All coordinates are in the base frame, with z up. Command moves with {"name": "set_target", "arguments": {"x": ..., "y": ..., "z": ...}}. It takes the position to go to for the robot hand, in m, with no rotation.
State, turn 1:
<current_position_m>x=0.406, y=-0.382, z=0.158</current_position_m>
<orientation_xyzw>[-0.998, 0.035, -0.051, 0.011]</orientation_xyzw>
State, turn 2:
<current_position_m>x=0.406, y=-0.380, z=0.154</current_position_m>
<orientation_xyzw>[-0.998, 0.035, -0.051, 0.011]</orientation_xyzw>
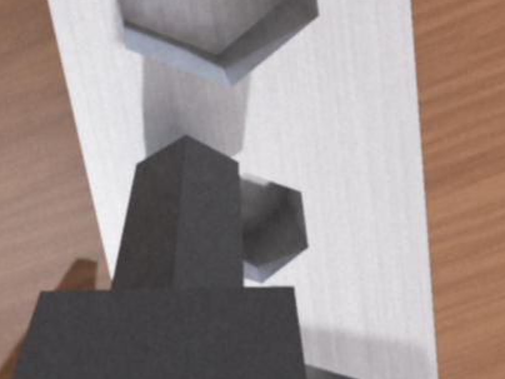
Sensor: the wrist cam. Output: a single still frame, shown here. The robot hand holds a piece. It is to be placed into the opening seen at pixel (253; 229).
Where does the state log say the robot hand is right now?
x=0.406, y=-0.380, z=0.154
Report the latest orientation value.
[-0.998, 0.035, -0.051, 0.011]
